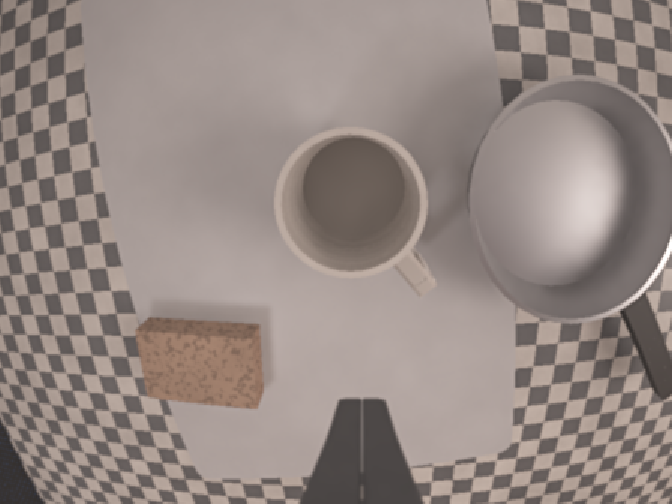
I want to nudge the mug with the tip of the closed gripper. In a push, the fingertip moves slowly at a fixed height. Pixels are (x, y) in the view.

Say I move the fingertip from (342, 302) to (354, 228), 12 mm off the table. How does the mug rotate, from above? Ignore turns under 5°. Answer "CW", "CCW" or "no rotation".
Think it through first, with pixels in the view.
In the view, it goes mostly up.
The center of mass is at (359, 201). Projected to the push's height, it's at (359, 196).
The push's line passes through the center of mass.
Pushing up, through the center of mass, slides it with almost no turn.
Answer: no rotation
